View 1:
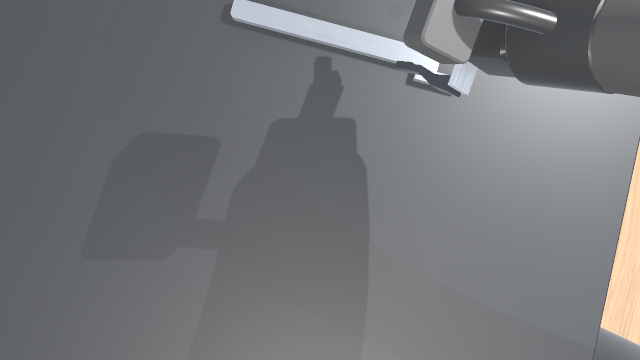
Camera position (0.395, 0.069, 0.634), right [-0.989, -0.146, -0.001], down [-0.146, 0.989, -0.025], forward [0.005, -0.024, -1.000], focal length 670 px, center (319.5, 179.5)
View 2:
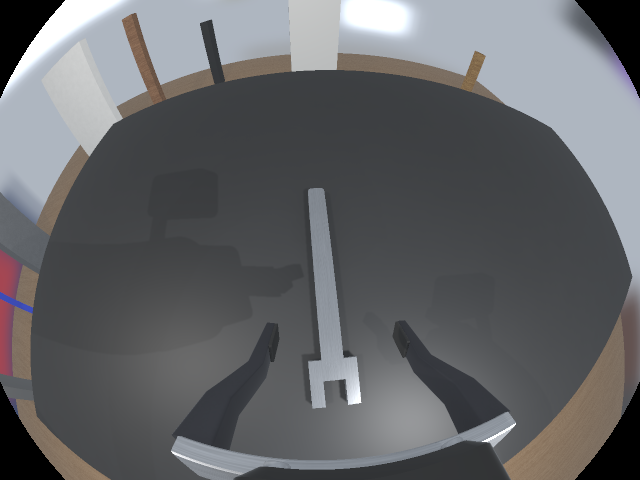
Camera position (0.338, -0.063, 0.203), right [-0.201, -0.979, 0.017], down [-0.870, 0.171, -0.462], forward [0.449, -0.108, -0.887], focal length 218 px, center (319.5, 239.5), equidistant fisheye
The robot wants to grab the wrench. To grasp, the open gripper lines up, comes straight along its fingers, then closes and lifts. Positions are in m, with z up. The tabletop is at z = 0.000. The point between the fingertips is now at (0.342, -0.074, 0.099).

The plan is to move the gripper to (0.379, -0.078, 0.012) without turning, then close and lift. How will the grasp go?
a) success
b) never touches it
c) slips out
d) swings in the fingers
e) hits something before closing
a

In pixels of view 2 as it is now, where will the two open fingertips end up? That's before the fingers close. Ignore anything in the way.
(293, 295) and (354, 295)

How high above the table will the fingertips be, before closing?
0.012 m

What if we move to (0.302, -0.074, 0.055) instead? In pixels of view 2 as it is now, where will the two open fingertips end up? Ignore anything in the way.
(301, 392) and (384, 388)

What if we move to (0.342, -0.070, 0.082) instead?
(277, 334) and (376, 333)

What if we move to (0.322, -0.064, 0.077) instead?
(273, 368) and (372, 367)

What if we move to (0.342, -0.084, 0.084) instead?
(303, 329) and (401, 326)
